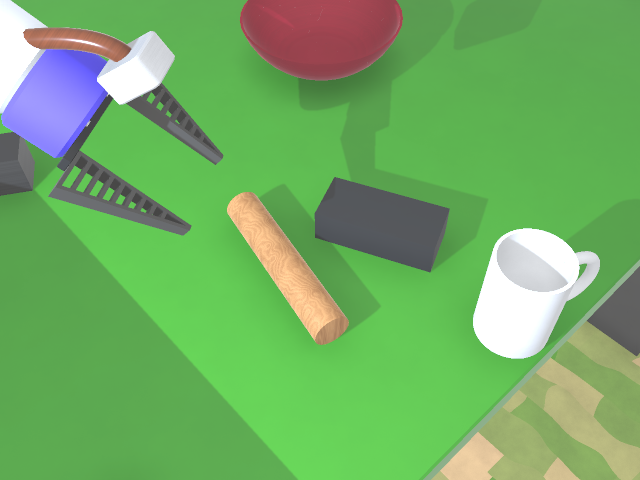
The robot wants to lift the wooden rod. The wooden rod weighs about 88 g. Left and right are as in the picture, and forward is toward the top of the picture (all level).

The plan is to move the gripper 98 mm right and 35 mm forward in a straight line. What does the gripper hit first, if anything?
Nothing
